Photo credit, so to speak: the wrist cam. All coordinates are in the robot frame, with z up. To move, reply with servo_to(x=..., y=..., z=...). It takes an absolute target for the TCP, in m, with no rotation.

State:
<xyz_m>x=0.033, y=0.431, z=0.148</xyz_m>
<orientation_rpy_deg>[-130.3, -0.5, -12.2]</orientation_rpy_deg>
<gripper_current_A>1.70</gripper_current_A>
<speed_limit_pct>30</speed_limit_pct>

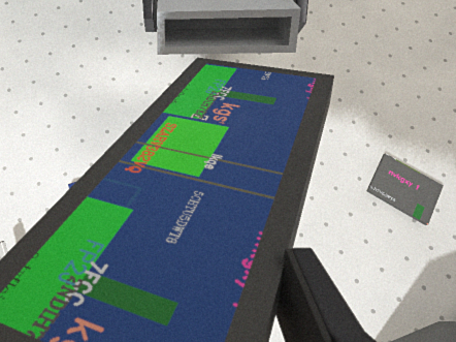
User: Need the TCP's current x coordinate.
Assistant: 0.033 m
